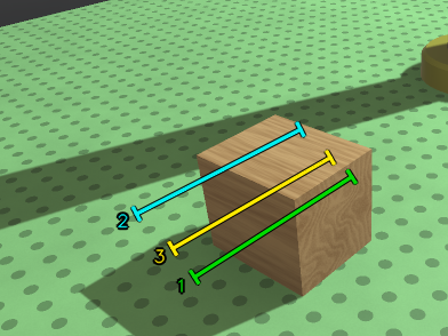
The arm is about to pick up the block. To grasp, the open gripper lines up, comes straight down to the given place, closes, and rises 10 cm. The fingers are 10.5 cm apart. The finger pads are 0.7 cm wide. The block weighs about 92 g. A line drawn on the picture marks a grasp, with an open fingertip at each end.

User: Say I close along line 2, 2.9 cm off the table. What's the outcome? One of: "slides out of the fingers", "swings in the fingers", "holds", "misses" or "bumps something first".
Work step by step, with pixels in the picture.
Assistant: Open fingertips: (136, 213) and (300, 129)
Way in: clear.
Between the pads: nothing. They close 0.7 cm to the side of it.
Answer: misses
